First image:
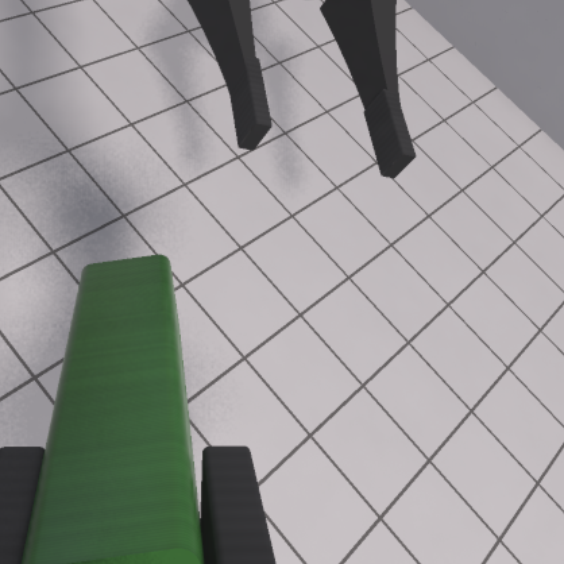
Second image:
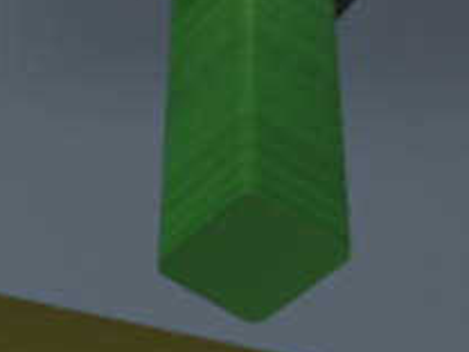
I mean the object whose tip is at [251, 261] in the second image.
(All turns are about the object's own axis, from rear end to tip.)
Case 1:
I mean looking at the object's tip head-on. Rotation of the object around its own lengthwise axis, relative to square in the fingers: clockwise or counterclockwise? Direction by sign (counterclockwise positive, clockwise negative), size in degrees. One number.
-8.7
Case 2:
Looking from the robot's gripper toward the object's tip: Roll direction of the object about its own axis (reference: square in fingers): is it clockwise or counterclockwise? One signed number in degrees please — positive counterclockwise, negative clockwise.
8.7
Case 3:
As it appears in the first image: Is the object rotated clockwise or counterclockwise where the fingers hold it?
Counterclockwise
